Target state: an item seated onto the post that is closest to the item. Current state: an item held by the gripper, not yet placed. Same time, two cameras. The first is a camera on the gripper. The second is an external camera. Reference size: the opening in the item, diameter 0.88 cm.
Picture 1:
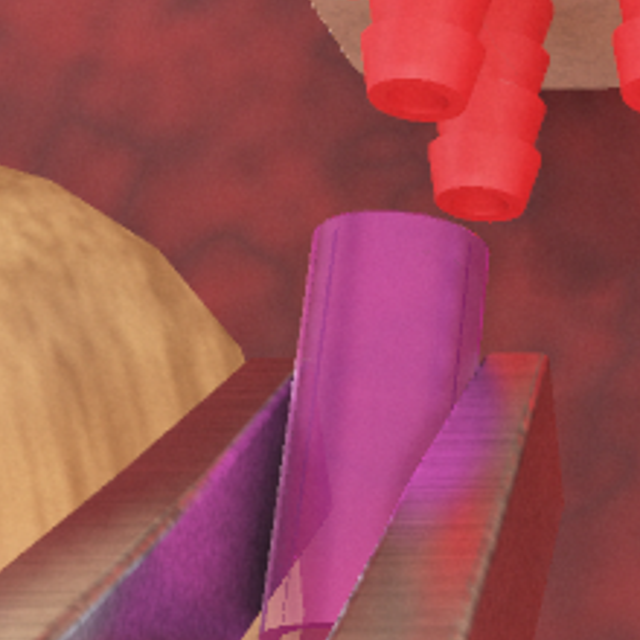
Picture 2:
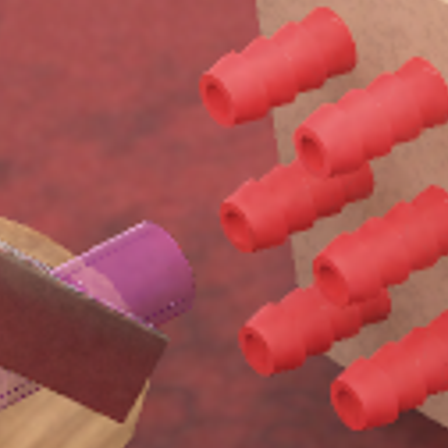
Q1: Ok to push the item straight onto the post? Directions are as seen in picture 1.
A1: Yes. It's lined up and straight, so push it straight on.
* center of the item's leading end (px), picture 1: [402, 242]
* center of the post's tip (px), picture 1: [417, 100]
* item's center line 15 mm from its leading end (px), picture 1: [376, 457]
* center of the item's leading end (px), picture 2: [166, 265]
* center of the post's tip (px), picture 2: [237, 227]
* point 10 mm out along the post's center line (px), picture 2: [170, 263]
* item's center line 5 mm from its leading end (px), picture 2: [132, 283]
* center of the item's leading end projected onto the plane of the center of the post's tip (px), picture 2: [237, 227]
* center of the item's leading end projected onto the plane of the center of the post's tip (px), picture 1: [418, 100]
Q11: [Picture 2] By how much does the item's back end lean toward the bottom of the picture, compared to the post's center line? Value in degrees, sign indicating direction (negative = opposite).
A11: 0
